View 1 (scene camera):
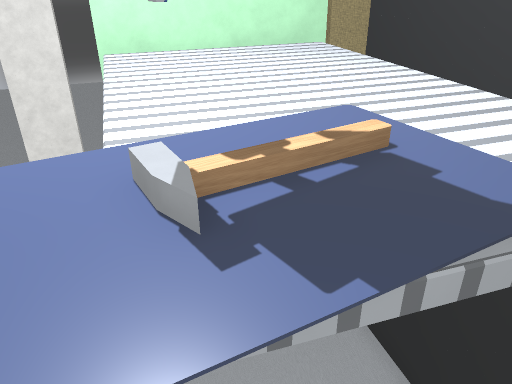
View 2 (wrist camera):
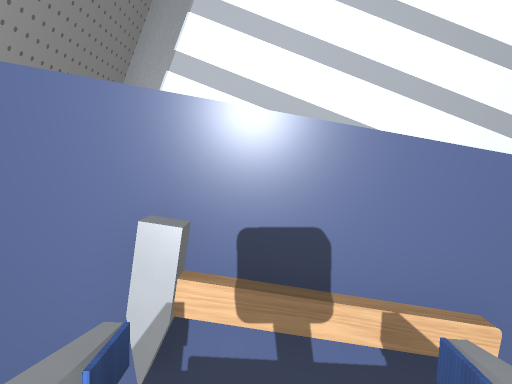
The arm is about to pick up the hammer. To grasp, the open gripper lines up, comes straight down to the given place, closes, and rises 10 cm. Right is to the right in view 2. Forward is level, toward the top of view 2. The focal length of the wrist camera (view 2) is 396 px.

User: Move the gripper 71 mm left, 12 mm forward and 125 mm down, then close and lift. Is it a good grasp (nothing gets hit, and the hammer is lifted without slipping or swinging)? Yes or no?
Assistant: Yes
